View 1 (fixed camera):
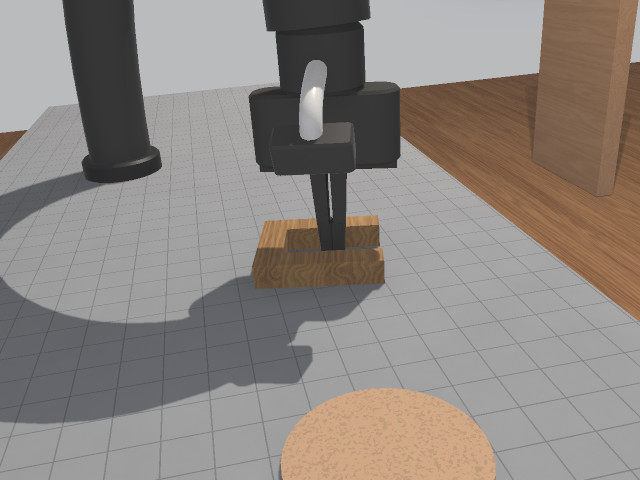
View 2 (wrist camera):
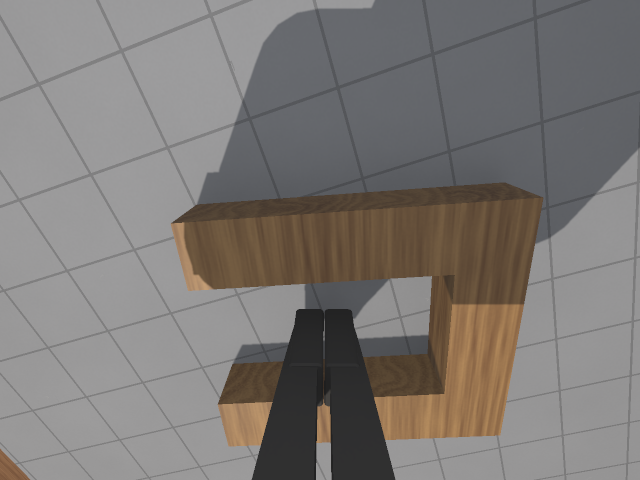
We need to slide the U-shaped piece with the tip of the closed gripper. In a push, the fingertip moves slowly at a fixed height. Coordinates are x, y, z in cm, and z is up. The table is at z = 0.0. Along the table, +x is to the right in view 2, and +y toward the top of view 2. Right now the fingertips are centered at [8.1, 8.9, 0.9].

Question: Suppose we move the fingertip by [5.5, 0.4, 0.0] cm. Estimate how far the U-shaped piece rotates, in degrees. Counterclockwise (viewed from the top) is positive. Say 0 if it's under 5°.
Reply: 0

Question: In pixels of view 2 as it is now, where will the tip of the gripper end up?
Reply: [491, 317]
